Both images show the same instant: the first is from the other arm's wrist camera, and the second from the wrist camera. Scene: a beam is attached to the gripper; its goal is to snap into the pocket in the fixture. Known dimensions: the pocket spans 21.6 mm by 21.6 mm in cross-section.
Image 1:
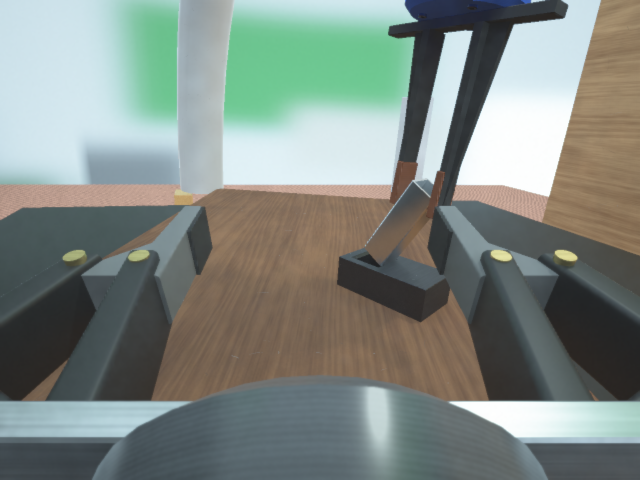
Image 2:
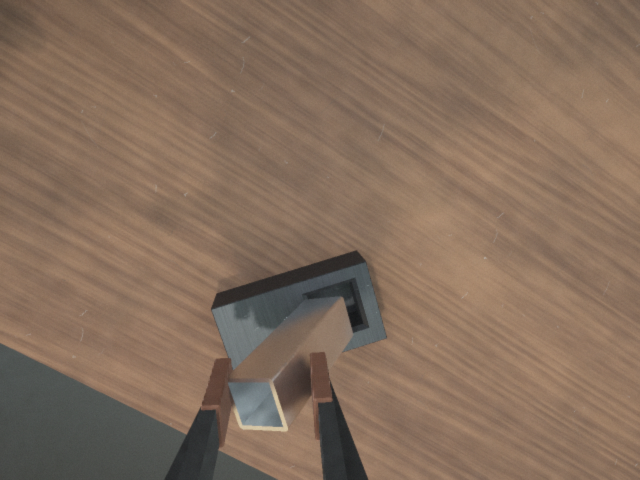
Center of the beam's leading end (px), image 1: (379, 253)
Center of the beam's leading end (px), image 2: (328, 318)
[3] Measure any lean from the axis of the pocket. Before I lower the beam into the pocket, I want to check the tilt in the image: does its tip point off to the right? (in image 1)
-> No
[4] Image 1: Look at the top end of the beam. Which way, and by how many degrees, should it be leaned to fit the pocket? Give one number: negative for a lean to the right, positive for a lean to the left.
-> +25.1°
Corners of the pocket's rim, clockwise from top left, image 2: (307, 296), (352, 282), (364, 325), (320, 339)
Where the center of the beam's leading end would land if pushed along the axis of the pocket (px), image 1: (379, 259)
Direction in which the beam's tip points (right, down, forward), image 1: [-0.41, 0.68, 0.61]
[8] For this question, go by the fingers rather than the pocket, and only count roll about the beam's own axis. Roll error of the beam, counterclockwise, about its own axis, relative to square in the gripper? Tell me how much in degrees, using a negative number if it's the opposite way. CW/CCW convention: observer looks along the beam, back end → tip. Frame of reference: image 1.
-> 14.8
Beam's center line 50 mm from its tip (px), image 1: (418, 204)
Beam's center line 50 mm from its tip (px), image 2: (274, 381)
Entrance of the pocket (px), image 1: (374, 258)
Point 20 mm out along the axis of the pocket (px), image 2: (342, 327)
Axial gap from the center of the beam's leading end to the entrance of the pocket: 0.53 cm
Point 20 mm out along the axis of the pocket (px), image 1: (377, 233)
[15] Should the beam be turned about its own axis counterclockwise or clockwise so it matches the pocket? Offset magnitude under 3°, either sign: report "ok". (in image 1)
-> ok
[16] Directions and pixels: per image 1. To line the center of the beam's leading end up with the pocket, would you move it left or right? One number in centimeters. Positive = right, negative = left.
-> -0.38
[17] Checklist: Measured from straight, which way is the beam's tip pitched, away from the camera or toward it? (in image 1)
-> The tip is pitched 18.0° away from the camera.
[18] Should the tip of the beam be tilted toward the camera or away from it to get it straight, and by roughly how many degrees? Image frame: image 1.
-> Toward the camera, 18.0°
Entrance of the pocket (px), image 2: (336, 311)
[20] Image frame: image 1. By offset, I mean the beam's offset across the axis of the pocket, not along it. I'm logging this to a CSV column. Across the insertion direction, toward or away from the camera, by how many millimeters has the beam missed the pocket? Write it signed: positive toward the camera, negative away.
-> 2.4
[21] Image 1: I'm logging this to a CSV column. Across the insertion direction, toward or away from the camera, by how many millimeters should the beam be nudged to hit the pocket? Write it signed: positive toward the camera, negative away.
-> -2.4
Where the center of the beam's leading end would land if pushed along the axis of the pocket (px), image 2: (326, 314)
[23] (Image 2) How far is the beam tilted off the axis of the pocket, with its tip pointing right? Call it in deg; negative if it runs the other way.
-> 30.5
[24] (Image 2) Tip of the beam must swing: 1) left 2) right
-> 1
